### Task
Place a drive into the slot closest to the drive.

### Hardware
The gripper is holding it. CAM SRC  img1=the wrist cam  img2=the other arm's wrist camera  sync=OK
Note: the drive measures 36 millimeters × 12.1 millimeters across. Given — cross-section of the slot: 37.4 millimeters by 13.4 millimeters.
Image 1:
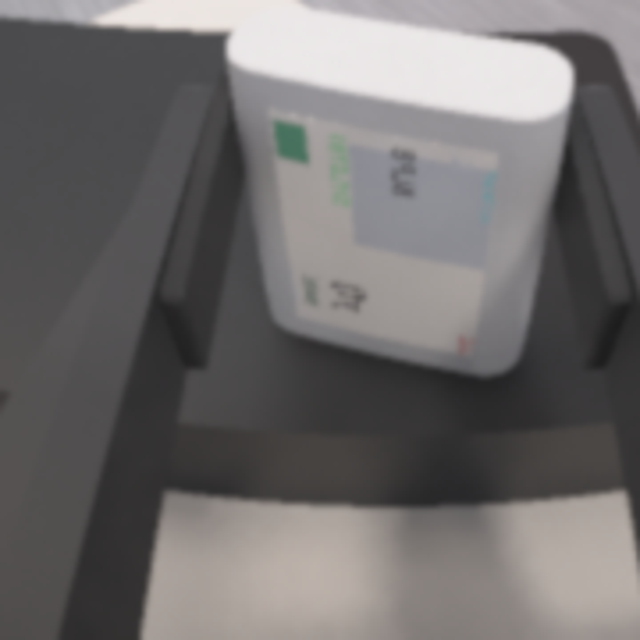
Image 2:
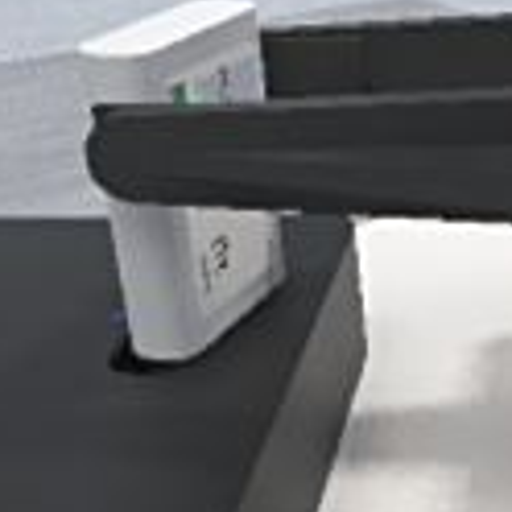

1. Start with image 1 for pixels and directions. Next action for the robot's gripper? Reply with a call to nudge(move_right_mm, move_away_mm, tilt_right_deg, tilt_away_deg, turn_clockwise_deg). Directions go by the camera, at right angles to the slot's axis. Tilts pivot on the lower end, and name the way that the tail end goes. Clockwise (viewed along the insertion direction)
nudge(0.7, 7.0, 0, 1, -16)

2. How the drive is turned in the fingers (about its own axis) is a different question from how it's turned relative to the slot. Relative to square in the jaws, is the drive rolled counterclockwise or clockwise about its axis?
clockwise

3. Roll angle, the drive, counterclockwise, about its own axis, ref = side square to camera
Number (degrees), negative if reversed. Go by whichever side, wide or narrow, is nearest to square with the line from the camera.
-15.7
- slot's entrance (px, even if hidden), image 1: (400, 291)
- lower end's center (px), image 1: (395, 322)
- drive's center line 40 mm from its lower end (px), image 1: (395, 127)
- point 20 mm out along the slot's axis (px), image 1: (401, 207)
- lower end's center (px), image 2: (213, 309)
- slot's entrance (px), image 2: (177, 317)
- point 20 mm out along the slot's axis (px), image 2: (158, 211)
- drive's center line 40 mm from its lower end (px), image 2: (181, 85)
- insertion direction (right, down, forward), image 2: [0.03, 0.90, 0.43]
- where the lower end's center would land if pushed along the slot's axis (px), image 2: (215, 319)
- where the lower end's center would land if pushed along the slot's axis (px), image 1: (395, 329)

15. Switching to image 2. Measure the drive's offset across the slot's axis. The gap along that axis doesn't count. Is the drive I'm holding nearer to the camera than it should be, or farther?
It's nearer than it should be.
